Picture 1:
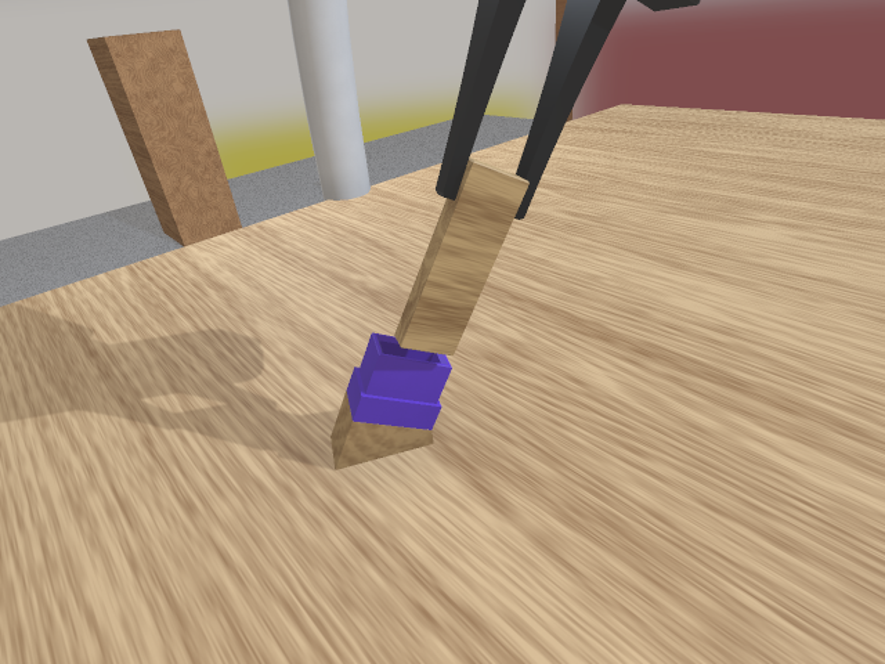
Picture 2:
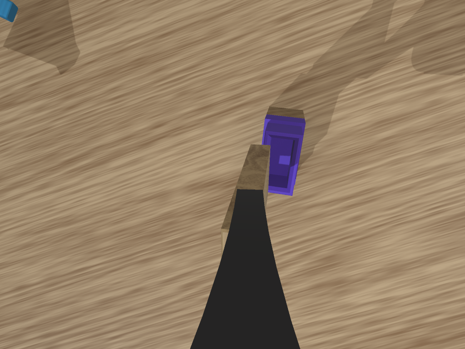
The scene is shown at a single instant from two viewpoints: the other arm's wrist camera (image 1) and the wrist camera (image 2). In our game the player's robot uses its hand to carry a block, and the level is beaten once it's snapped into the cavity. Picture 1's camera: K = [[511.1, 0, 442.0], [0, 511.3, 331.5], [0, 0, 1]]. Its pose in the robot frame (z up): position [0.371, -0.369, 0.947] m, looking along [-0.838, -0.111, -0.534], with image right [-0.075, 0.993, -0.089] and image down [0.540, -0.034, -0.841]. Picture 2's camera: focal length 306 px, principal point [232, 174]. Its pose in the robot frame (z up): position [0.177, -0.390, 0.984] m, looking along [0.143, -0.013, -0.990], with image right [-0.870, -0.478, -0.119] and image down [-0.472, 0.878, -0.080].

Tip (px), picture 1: [423, 346]
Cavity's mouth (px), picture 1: [412, 349]
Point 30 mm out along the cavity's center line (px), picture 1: [434, 291]
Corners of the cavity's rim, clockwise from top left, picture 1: [380, 337], [436, 347], [443, 361], [385, 351]
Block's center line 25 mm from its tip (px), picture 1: [444, 296]
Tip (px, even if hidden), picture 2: [259, 167]
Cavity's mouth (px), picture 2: [279, 164]
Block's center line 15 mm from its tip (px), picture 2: [257, 179]
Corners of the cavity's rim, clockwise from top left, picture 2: [270, 138], [295, 141], [287, 189], [264, 186]
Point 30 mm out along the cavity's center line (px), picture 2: [276, 186]
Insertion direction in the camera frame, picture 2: [0.17, -0.37, 0.91]
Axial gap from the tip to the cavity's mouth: 7.8 mm
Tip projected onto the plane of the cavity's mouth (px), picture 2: [261, 162]
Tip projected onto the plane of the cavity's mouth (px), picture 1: [417, 361]
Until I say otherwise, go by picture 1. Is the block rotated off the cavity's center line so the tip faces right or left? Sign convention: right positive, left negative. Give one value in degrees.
-0.8
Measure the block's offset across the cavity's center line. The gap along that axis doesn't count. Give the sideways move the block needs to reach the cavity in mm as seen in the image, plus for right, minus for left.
-4.3 mm
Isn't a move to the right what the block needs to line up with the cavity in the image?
No
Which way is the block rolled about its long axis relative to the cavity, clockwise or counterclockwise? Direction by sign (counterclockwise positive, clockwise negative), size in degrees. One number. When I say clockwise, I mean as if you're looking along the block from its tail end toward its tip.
+4.5
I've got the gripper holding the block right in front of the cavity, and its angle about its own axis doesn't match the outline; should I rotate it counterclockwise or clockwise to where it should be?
Rotate it 4.5° clockwise.
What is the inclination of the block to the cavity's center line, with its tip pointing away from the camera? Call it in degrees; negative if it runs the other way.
-1.3
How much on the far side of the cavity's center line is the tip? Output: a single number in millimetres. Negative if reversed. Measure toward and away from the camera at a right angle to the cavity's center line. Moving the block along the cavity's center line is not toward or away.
-8.9
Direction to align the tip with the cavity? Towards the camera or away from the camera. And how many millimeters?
Away, 8.9 mm
